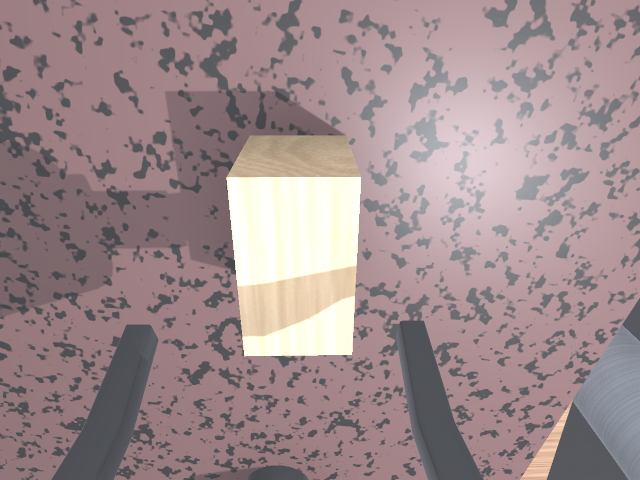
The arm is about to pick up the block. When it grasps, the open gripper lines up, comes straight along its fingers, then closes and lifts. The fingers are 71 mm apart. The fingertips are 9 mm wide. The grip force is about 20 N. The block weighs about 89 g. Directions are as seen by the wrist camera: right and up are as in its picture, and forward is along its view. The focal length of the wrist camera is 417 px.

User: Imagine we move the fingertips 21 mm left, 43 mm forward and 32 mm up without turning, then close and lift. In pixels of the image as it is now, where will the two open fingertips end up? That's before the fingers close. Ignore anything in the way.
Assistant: (145, 228) and (326, 226)

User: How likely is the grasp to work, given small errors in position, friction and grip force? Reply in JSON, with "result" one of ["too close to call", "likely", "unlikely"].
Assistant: {"result": "unlikely"}

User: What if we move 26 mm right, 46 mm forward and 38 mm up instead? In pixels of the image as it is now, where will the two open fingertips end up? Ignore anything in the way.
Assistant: (264, 213) and (440, 211)

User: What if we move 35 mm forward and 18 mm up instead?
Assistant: (191, 264) and (380, 262)

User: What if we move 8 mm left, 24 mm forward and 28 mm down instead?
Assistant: (159, 398) and (361, 395)

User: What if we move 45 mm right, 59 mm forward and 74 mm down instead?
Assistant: (312, 472) and (475, 469)
